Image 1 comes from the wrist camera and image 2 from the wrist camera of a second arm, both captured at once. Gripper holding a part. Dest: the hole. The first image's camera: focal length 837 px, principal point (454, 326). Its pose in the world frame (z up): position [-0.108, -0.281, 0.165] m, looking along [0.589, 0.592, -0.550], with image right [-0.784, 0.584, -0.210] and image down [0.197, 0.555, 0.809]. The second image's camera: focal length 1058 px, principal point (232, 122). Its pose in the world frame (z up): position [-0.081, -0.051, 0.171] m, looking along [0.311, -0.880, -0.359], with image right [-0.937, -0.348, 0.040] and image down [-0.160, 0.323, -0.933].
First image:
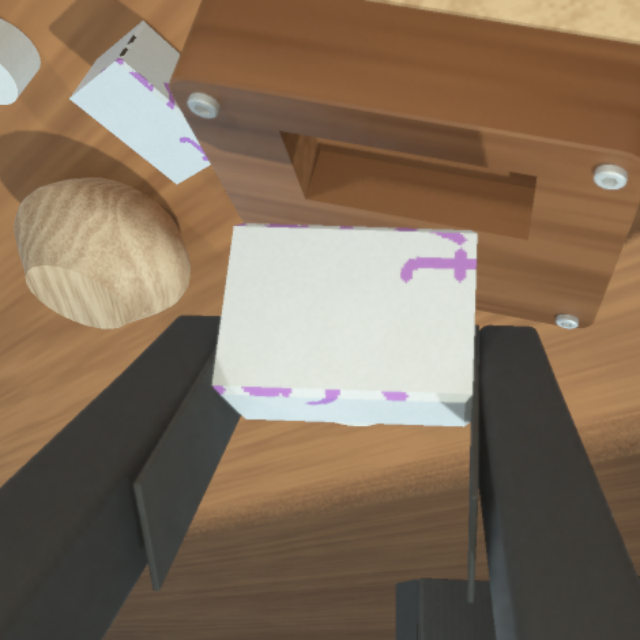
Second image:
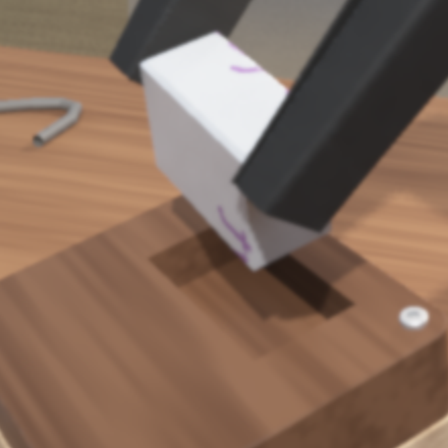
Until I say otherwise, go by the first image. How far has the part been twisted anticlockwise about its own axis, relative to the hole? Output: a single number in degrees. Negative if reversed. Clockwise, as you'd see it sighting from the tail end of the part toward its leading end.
-1
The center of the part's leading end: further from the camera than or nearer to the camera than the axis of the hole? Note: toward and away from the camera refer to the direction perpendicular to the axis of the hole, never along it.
Nearer
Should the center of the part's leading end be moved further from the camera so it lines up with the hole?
Yes
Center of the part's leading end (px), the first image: (361, 247)
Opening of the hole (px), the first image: (411, 188)
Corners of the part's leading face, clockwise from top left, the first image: (242, 223), (470, 230), (469, 270), (264, 263)
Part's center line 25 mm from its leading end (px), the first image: (349, 406)
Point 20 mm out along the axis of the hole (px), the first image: (381, 299)
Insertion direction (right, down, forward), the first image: [0.21, -0.92, 0.33]
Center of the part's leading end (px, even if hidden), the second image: (240, 200)
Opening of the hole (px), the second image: (245, 280)
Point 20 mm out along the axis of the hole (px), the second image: (227, 190)
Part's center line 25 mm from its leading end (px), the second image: (229, 91)
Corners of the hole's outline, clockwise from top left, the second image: (146, 258), (237, 214), (356, 304), (254, 360)
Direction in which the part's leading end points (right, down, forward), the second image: [0.08, 0.79, 0.60]
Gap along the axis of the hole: 13.9 mm
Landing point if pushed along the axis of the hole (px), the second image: (252, 260)
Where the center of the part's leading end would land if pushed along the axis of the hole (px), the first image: (383, 170)
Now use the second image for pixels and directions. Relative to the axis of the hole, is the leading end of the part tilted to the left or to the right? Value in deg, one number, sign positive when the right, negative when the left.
-4
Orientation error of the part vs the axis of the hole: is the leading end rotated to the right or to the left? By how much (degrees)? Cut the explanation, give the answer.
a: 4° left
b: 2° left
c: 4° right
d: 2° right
a
